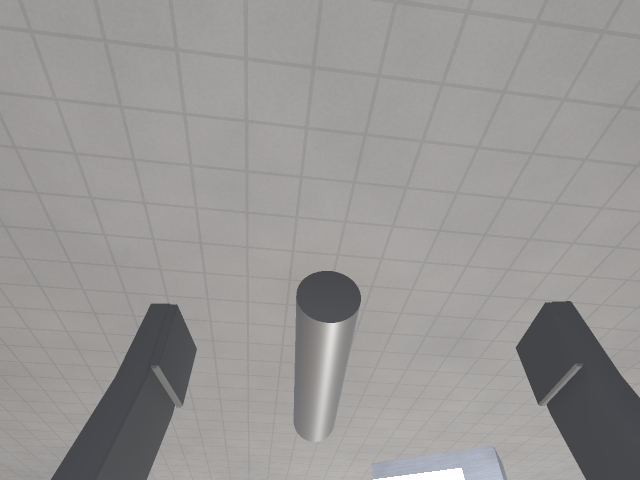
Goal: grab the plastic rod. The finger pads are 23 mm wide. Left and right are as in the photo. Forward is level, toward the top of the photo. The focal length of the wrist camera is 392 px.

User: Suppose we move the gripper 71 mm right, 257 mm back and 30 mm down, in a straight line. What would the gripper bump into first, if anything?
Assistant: The plastic rod

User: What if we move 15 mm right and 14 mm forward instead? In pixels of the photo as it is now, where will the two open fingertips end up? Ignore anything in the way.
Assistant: (231, 298) and (603, 296)

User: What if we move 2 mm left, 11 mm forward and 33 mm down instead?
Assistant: (198, 219) and (496, 217)

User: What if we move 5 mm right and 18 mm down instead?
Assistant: (217, 278) and (522, 276)

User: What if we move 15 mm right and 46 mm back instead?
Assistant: (257, 397) and (520, 396)
